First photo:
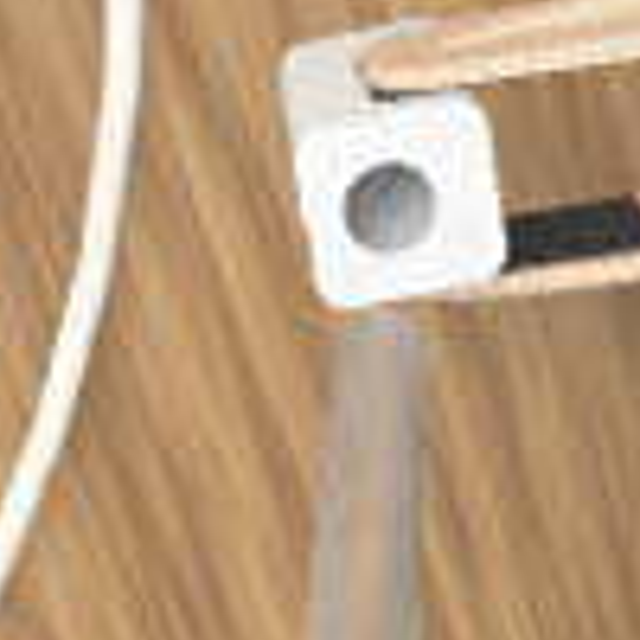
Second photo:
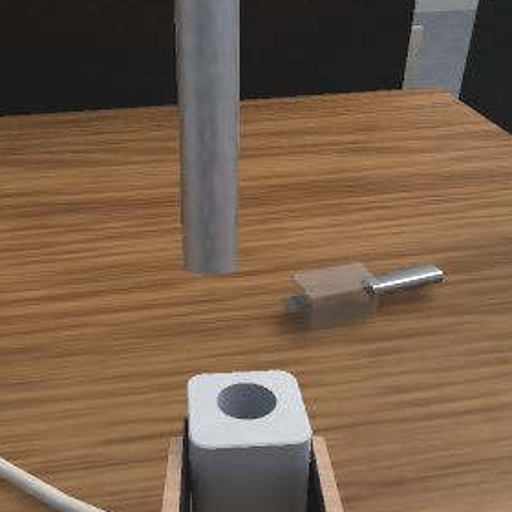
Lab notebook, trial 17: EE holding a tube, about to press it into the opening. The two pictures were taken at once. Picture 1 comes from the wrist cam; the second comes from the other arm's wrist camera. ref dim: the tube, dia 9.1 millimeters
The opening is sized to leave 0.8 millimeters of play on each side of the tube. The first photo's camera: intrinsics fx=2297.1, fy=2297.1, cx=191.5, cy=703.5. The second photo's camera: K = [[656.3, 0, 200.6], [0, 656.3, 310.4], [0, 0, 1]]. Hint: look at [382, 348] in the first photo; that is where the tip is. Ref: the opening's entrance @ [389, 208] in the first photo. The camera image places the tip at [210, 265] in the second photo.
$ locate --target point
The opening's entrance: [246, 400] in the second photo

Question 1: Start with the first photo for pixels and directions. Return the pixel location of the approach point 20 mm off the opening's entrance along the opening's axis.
[406, 272]
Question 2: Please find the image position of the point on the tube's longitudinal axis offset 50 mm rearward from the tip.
[366, 581]
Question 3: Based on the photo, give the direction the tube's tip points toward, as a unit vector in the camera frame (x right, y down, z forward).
[0.10, -0.51, 0.85]
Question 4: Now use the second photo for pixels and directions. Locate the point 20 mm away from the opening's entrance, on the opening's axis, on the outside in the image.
[247, 300]
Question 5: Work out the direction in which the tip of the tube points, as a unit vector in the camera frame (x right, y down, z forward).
[0.02, 0.92, 0.39]
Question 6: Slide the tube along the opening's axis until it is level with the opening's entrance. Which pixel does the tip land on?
[213, 389]
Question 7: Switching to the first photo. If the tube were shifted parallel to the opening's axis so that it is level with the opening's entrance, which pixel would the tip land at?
[364, 264]
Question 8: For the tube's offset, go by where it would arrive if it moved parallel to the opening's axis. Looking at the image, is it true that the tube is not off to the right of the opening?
Yes
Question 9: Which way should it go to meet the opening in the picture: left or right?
Right
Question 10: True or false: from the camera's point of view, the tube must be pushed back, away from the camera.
False
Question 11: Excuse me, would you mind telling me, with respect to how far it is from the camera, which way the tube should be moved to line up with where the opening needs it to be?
Nearer the camera
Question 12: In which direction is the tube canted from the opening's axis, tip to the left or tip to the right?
Right
